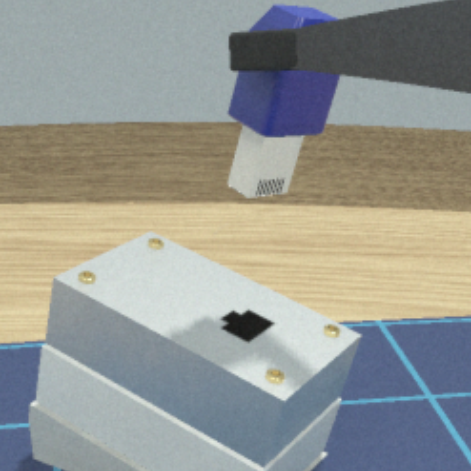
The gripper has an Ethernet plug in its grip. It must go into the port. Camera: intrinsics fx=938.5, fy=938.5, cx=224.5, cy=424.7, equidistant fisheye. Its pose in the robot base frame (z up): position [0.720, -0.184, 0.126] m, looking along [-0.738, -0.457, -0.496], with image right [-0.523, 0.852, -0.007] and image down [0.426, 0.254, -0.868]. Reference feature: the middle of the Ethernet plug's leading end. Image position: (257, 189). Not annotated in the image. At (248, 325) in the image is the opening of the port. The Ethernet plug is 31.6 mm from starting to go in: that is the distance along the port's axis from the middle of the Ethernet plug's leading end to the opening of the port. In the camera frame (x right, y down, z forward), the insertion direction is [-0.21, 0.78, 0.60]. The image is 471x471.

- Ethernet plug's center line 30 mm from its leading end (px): (294, 56)
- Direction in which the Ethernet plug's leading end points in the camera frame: [-0.23, 0.77, 0.59]
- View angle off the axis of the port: 60°
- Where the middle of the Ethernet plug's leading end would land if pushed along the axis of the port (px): (225, 314)
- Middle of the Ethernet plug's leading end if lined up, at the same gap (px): (281, 200)
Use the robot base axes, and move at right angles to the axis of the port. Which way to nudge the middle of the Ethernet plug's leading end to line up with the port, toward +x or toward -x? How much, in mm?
0.0 mm
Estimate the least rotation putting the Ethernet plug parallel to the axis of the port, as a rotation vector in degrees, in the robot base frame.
[1, 1, 0]
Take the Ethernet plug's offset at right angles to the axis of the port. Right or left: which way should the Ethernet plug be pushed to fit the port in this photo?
It should be pushed to the right.
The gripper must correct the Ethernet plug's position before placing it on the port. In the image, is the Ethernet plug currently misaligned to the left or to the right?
To the left
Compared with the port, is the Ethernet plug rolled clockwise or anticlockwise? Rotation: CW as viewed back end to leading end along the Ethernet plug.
Clockwise
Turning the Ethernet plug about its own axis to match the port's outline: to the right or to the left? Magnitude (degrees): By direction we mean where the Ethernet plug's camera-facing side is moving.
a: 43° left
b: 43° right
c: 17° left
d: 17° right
d
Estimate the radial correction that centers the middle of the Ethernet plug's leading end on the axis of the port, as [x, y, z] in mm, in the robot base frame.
[0.0, 5.9, -1.5]
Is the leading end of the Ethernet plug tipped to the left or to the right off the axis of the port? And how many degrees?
Left, 1°
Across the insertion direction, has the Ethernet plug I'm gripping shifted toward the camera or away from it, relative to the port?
It has shifted away from the camera.
